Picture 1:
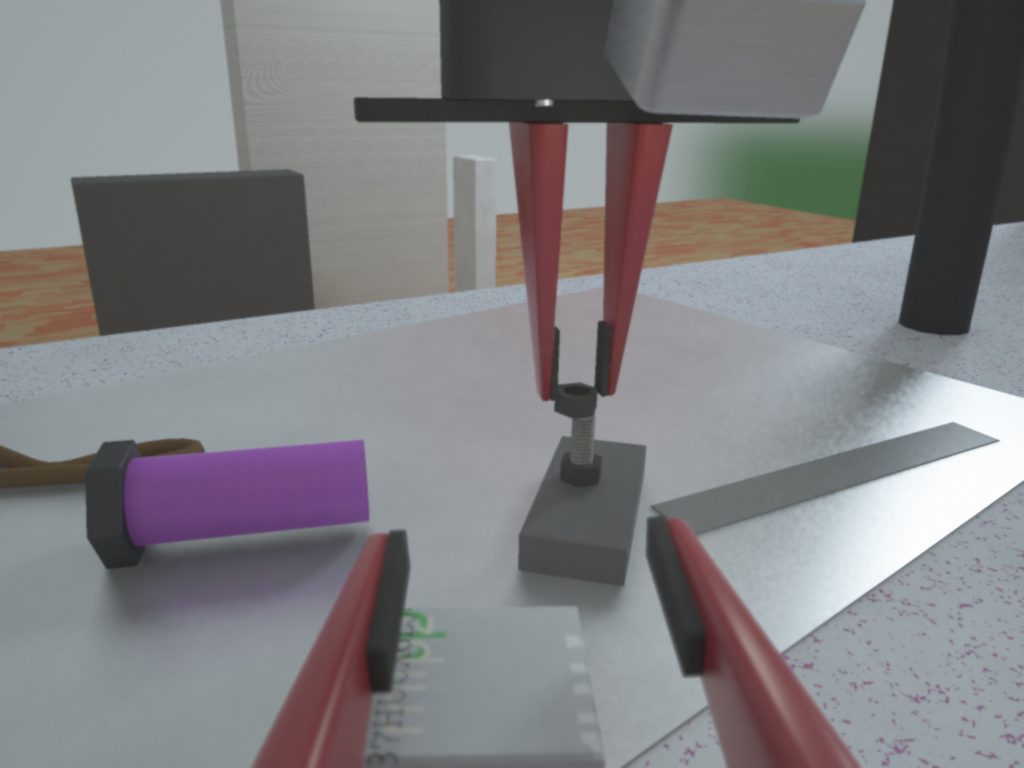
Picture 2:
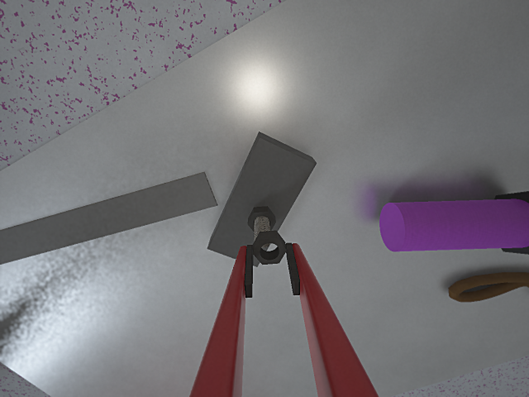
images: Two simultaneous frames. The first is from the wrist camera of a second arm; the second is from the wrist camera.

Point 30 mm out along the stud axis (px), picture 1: [588, 324]
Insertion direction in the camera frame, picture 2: [-0.03, -0.40, 0.91]
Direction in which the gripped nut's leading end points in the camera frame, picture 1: [-0.02, 0.93, 0.38]
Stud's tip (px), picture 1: [583, 413]
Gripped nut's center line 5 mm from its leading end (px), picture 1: [576, 395]
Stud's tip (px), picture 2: [262, 241]
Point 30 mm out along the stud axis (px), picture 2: [264, 289]
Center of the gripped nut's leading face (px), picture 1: [575, 409]
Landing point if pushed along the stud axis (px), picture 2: [268, 241]
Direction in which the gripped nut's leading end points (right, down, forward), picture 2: [-0.03, -0.39, 0.92]
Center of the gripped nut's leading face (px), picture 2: [268, 243]
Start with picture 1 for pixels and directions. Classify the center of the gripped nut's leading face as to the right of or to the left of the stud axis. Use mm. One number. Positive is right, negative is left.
-2.7
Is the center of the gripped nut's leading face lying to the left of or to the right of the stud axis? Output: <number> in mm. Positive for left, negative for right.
2.7
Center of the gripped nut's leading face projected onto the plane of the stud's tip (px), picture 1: [575, 414]
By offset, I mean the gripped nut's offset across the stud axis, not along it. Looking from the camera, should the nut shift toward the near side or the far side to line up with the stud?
Far side
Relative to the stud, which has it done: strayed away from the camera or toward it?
toward
